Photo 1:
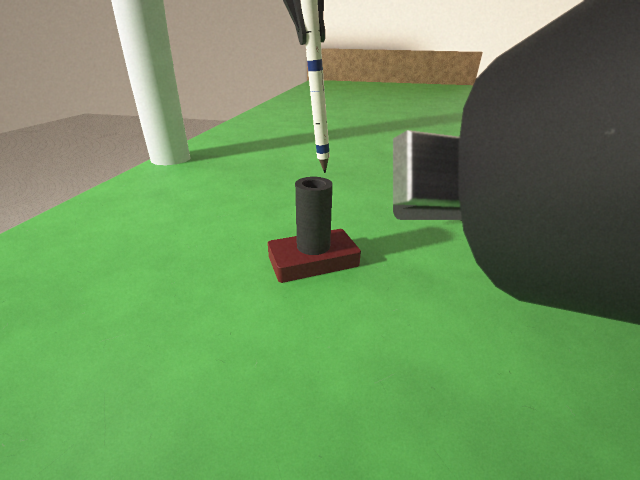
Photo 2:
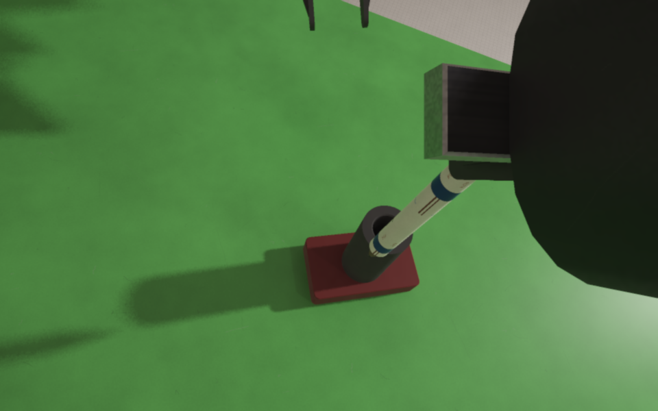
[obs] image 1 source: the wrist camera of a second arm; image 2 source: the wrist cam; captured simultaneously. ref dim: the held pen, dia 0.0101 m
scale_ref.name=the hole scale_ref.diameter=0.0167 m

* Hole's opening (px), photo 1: (313, 183)
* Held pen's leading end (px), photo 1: (324, 172)
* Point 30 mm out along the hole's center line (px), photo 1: (314, 143)
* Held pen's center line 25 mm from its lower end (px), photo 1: (322, 142)
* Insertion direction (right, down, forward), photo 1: [-0.02, 0.85, 0.53]
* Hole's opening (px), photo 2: (387, 229)
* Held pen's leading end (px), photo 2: (369, 256)
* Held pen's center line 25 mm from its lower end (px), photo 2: (388, 238)
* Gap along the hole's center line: 1.7 mm
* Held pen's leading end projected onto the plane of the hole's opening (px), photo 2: (368, 257)
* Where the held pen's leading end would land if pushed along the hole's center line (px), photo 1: (324, 174)
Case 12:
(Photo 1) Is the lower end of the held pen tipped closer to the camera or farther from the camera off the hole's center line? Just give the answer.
Farther
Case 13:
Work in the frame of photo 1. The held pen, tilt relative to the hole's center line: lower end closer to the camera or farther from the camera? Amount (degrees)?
2° farther
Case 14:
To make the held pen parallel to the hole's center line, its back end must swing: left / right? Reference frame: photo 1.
Right
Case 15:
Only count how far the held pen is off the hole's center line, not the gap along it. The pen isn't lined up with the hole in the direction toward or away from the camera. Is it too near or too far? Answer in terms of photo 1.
Too far
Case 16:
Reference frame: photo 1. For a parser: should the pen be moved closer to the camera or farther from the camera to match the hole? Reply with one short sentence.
It should be moved closer to the camera.
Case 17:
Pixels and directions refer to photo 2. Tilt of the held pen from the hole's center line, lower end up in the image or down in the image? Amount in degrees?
1° down
